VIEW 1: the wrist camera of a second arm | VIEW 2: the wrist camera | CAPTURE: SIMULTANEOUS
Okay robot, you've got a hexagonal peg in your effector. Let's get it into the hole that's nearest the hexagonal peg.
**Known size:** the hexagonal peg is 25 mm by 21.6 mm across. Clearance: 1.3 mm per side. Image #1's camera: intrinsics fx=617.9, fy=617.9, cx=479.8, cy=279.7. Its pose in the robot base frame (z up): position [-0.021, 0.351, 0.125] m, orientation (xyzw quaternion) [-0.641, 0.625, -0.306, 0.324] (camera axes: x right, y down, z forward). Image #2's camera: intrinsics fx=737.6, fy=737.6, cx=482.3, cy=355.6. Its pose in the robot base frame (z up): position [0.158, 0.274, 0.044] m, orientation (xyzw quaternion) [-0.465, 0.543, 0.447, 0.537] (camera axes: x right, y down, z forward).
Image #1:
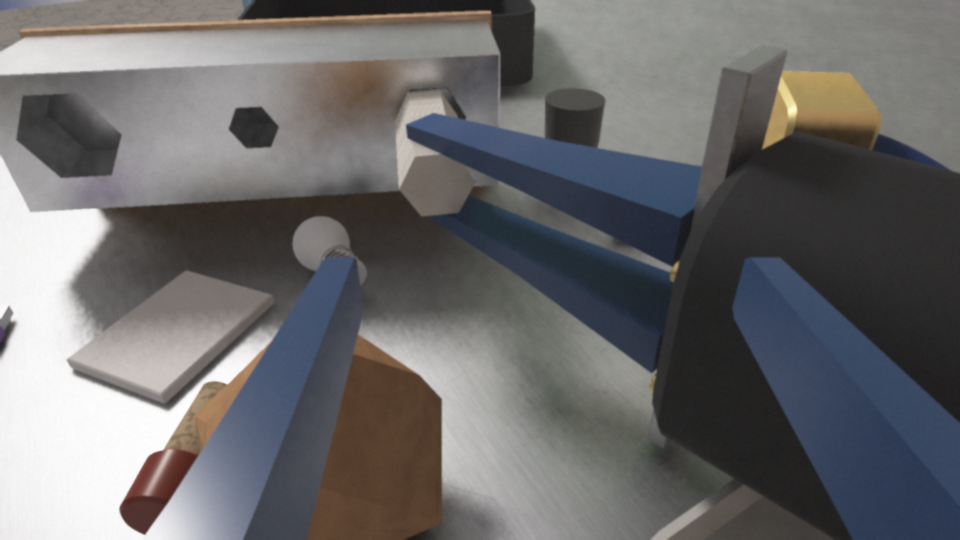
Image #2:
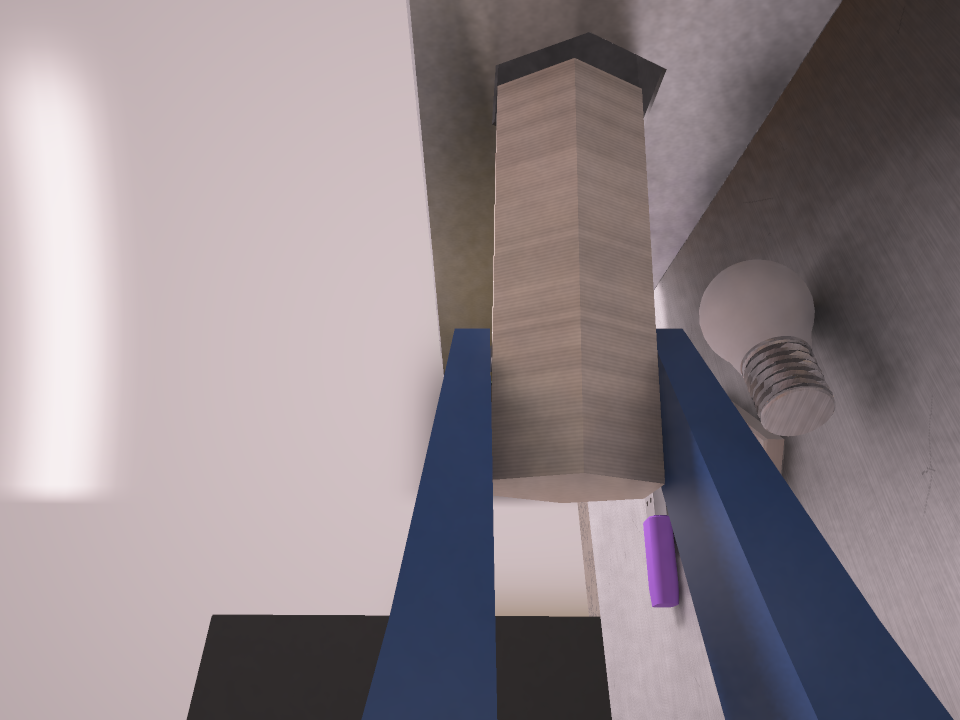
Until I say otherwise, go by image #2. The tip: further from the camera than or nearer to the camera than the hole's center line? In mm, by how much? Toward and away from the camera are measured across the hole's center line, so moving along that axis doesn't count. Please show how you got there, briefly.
Image #2: tip at [565, 114], hole at [574, 98]
Image #1: tip at [426, 117], hole at [430, 119]
Let g be the gap along the axis, d the offset away from image #2's camera, and s the offset to the right in image #2
s ≈ -1.5 mm
In image #2 it looks 2.2 mm out along the axis: 0.81 g + 0.59 d = 2.2
In image #1 it looks -1.8 mm across the axis (right is positive): -0.99 d + 0.13 s = -1.8
Solving: g = 1.5 mm, d = 1.6 mm
=> Further, 1.6 mm
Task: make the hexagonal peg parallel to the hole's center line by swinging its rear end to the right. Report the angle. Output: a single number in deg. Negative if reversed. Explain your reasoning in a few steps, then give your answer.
Tip at [565, 114]
50 mm back along its center line: [570, 422]
If it were straight, that would be at [575, 425]
The difference has a component of 4.3 px to the left
At about 7.37 px/mm, that's 4.3 / 7.37 = 0.6 mm
Its rear end leans asin(0.6 / 50) = 1° that way, so its tip points to the right
=> 1
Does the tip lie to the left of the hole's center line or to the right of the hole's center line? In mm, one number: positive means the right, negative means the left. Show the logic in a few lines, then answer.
Tip at [565, 114], hole at [574, 98]
Gap along the axis ≈ 1.5 mm
Pushed straight in, it lands at [565, 105]
Its miss has a component of 9.6 px to the left
Scale that way ≈ 6.42 px/mm
Offset = 9.6 / 6.42 = 1.5 mm
=> -1.5
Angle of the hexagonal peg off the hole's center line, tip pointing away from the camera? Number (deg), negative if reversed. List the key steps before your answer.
If it were straight, the hexagonal peg would be seen about 55° from end-on
It's seen about 53° from end-on
Its rear end leans 55 - 53 = 2° nearer to the camera, so its tip points further from the camera
=> 2
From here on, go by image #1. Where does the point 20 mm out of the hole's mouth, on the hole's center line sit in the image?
[432, 139]
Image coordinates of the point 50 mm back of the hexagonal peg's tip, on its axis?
[435, 173]
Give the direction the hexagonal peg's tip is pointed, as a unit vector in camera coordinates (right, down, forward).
[-0.13, -0.58, 0.80]
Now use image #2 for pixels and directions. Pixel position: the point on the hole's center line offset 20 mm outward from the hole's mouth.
[578, 213]
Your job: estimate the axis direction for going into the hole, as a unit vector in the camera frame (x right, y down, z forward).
[0.01, -0.96, 0.30]
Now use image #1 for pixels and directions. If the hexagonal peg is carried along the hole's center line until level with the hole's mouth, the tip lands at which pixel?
[426, 116]
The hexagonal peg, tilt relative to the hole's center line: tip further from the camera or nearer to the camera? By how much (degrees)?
Further, 1 degree
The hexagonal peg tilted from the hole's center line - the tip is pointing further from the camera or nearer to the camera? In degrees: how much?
Further, 1 degree
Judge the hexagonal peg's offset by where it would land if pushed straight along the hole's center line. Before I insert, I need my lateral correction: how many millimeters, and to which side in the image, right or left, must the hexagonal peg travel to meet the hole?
1.9 mm, right
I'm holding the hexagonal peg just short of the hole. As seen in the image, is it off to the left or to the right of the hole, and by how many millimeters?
To the left, 1.9 mm
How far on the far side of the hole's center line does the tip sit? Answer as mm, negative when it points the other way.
-1.2
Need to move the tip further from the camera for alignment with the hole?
Yes
